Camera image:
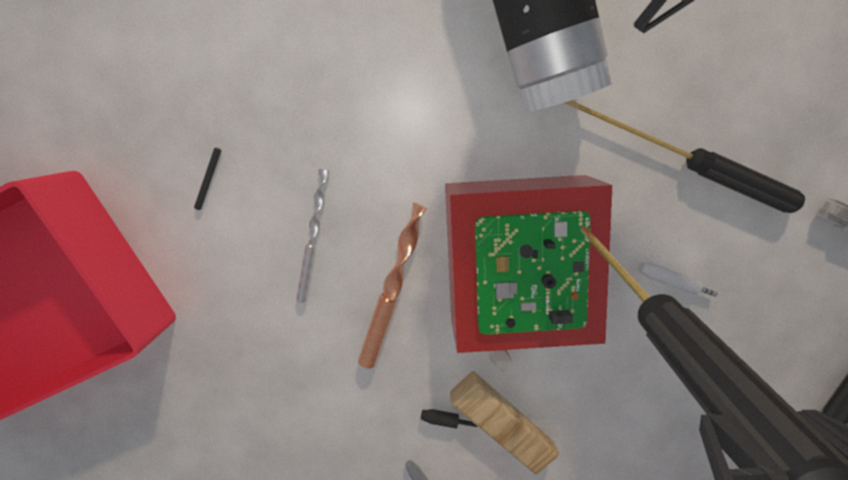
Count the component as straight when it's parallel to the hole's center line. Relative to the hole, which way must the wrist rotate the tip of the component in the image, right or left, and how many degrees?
Left, 4 degrees

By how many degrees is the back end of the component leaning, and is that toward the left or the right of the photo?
4°, toward the left.

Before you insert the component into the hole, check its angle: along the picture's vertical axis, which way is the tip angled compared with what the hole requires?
Up

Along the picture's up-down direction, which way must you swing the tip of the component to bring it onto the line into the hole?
Downward

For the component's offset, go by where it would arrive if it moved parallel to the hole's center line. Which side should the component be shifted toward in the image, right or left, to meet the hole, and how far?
Left, 12 mm

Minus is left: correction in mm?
-12 mm

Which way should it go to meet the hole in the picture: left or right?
Left

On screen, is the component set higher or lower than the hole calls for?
higher

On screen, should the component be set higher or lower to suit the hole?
lower

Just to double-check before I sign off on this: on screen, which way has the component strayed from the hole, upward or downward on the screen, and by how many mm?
Upward, 31 mm
